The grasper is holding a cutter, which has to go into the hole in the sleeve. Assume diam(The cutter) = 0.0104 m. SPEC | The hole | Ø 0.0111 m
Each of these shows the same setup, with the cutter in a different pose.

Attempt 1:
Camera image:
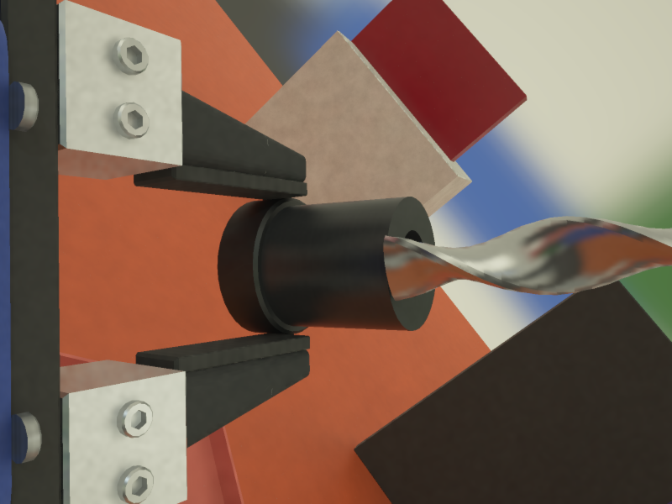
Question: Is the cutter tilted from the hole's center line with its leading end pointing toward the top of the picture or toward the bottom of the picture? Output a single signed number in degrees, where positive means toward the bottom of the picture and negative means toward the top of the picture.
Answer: +3
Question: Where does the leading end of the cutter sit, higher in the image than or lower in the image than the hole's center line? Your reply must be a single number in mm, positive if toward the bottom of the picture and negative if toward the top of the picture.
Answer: +1
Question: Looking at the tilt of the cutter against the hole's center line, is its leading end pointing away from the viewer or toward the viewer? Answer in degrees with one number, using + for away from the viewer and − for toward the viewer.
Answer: -3
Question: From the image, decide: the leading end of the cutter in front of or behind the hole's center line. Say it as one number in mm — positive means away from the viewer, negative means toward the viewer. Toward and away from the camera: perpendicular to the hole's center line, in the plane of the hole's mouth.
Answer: -10
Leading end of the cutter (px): (391, 268)

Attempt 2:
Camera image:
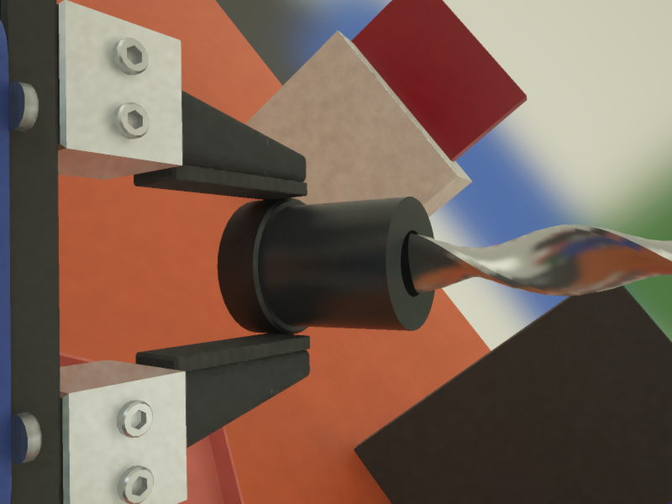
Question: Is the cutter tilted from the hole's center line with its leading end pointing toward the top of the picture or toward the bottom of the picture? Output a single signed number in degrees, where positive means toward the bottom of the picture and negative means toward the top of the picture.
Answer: 0
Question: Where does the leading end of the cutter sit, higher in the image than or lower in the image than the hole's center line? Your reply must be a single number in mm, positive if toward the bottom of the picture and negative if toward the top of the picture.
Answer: 0
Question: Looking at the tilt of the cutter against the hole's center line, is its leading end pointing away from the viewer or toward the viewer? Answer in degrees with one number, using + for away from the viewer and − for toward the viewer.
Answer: +2
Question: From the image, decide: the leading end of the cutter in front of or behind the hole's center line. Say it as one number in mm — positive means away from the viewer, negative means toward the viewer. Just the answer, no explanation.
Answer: 0
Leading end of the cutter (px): (415, 263)
